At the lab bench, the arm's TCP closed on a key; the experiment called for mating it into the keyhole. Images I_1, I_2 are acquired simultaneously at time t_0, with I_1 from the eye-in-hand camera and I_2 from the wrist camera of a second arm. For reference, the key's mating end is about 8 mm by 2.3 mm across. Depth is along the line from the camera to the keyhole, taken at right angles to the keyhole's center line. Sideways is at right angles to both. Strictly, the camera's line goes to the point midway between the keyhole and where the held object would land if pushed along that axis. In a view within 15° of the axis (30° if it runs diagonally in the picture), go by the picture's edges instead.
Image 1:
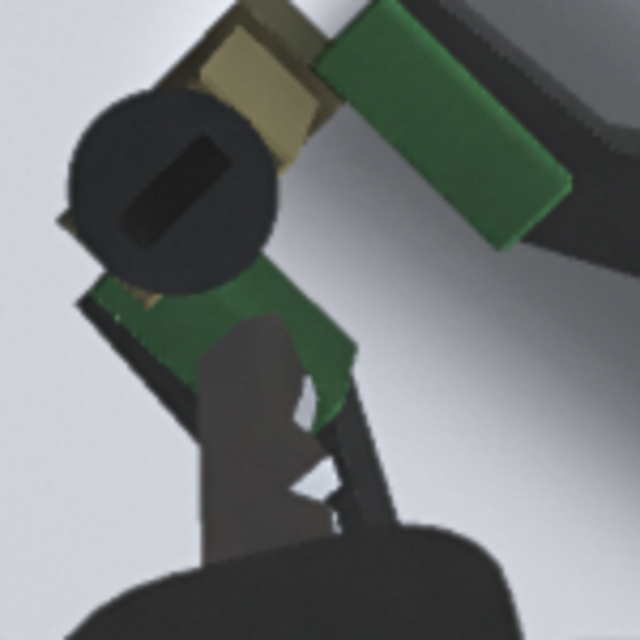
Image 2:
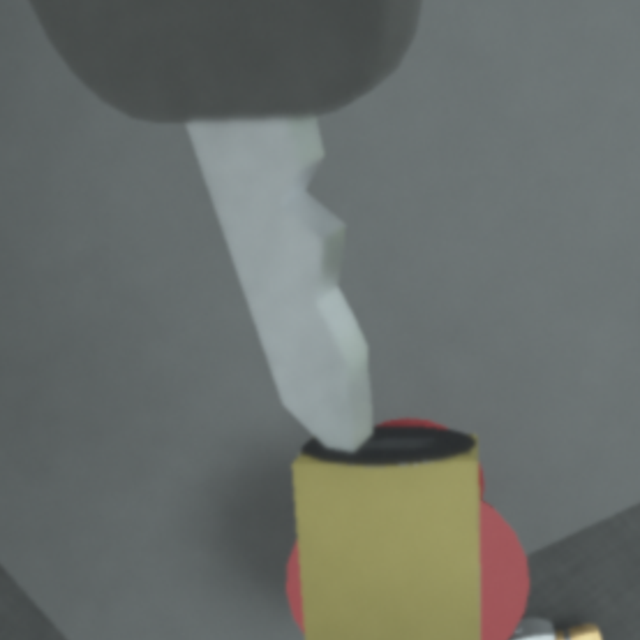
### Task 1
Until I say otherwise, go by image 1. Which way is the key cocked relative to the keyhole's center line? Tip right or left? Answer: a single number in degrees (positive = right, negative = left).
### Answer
-14.8
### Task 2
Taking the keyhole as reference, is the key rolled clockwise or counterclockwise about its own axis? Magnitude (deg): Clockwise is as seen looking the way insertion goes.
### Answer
31.2 deg clockwise
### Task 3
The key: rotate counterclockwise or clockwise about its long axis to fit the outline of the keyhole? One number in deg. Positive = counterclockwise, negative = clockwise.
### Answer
31.2
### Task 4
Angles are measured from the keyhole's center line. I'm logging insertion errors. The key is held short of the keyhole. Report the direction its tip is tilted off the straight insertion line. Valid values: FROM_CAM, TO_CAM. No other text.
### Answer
TO_CAM
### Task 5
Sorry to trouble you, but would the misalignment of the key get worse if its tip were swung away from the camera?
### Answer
No
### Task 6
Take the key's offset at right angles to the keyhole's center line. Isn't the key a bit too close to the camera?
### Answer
No
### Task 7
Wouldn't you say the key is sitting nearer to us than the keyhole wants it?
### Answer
No
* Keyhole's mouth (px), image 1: (172, 192)
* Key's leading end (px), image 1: (263, 329)
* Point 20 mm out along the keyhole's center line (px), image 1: (120, 270)
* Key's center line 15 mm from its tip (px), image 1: (270, 482)
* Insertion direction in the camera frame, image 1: [0.04, -0.27, 0.96]
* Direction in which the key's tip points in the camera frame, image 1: [-0.08, -0.58, 0.81]
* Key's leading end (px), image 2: (349, 439)
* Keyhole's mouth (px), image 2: (389, 444)
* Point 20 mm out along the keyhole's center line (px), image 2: (378, 180)
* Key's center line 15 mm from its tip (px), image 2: (286, 234)
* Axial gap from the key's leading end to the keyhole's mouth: 0.003 m
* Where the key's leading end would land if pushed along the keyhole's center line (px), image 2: (351, 478)
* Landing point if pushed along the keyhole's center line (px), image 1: (267, 317)
